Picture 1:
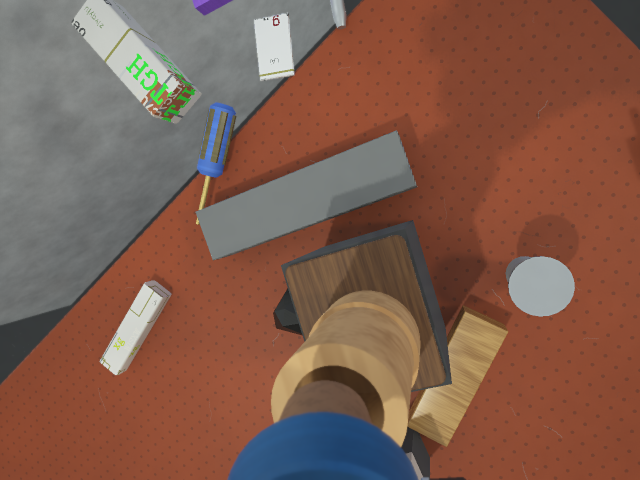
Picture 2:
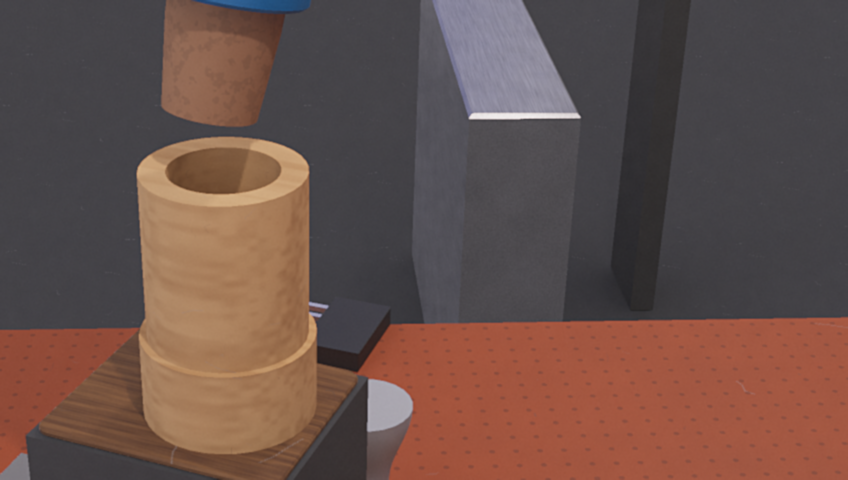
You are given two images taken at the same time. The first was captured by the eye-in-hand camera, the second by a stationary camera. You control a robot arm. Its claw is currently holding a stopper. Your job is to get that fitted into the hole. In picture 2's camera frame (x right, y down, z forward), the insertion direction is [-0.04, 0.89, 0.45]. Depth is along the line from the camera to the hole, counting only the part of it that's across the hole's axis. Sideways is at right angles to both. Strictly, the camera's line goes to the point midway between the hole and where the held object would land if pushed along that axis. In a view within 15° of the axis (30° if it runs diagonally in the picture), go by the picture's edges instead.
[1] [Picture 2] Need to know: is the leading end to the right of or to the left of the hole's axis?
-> Left
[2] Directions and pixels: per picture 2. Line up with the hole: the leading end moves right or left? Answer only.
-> Right
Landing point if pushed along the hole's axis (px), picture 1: (336, 398)
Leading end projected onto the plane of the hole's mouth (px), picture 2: (211, 165)
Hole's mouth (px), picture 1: (336, 411)
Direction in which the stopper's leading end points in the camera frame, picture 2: [-0.20, 0.93, 0.30]
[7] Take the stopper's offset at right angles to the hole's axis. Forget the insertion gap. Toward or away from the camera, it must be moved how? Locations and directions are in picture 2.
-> Toward the camera
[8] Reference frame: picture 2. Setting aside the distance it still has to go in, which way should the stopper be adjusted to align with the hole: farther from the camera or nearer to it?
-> Nearer
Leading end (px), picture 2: (209, 112)
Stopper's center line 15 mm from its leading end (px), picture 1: (324, 455)
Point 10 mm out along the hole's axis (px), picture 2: (222, 133)
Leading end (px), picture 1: (325, 421)
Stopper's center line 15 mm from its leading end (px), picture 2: (218, 53)
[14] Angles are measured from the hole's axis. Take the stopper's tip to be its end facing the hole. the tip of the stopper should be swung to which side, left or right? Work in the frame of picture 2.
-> right
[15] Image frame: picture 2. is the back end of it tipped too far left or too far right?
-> right
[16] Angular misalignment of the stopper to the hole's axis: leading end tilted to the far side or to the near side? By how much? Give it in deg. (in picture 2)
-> 7.5° to the near side
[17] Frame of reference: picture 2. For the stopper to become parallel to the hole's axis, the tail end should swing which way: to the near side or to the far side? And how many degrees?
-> 7.5° to the near side
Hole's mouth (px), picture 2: (223, 170)
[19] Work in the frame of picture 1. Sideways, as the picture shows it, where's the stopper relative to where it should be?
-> Too far left
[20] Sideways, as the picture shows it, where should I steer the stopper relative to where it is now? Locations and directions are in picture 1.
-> Further right
